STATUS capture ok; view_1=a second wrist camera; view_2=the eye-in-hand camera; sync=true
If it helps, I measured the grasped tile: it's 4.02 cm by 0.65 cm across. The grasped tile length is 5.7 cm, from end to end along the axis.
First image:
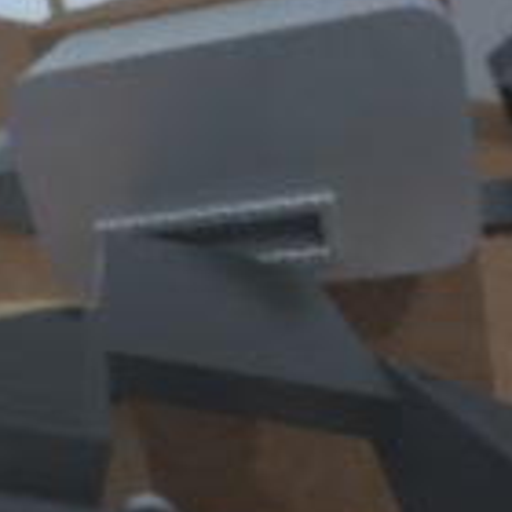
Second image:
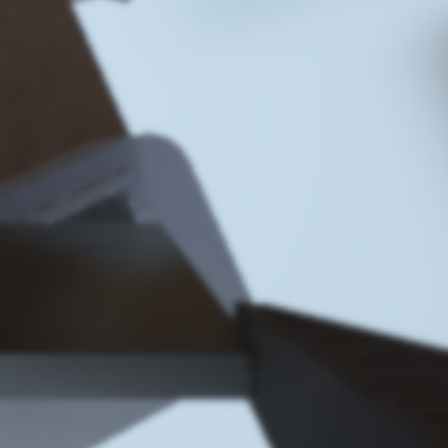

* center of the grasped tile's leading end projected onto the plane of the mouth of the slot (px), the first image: [203, 252]
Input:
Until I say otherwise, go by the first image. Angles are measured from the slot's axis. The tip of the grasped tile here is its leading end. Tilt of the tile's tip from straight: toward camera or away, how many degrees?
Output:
Away, 14.6°
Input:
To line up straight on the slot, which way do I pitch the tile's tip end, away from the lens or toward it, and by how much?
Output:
Toward the lens, 14.6°
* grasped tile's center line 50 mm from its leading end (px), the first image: [238, 371]
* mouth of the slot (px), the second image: [39, 250]
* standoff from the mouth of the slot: 4.3 mm
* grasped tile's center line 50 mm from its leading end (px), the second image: [92, 352]
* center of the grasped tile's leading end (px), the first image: [201, 263]
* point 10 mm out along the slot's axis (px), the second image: [53, 254]
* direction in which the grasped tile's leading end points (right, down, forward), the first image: [0.00, -0.17, 0.99]
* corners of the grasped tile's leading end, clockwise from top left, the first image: [102, 229], [305, 265], [297, 296], [96, 261]
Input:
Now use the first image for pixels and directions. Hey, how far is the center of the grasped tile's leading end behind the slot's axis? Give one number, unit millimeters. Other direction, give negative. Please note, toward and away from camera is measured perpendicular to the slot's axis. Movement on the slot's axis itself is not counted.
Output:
2.5
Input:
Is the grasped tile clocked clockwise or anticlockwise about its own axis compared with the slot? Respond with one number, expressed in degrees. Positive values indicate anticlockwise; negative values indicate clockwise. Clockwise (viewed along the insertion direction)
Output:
-23.2
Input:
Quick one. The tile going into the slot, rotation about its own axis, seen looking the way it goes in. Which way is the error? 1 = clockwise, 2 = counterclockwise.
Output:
1
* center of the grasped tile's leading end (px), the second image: [55, 238]
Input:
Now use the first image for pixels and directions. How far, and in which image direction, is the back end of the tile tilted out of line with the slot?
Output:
10.0° to the right
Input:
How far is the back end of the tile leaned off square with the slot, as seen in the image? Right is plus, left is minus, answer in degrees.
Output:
10.0°
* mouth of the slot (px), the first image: [215, 244]
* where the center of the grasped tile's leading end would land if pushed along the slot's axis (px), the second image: [49, 237]
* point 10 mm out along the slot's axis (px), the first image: [210, 269]
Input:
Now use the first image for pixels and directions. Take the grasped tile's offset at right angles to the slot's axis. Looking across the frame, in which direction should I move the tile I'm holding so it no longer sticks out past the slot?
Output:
To the right.
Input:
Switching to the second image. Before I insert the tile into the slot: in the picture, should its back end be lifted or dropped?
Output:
Lifted
